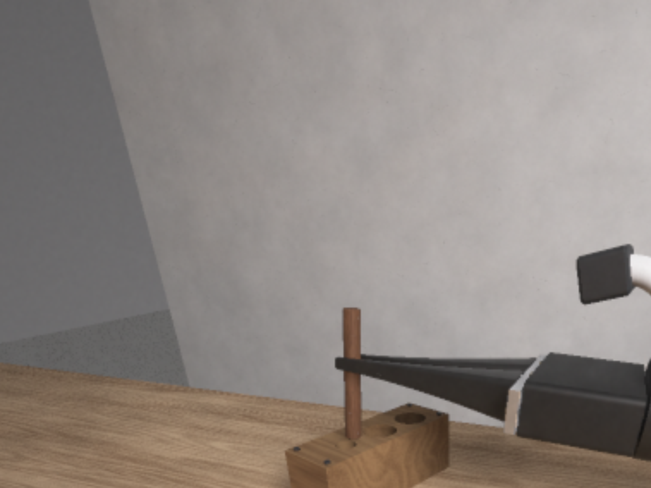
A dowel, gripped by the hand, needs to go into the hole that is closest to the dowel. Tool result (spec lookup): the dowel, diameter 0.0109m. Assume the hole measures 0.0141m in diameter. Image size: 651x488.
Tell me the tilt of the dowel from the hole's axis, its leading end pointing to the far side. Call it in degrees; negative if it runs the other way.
-1.5
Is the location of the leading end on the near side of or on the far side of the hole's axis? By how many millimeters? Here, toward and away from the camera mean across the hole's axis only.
Unclear from this view: probably between 4 mm to the far side and 16 mm to the far side. I'd look again from closer, or from another side.
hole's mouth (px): [345, 444]
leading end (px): [353, 436]
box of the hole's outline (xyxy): [335, 440, 356, 449]
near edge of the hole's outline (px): [346, 449]
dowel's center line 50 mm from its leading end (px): [352, 362]
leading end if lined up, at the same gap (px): [345, 442]
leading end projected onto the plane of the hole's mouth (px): [353, 438]
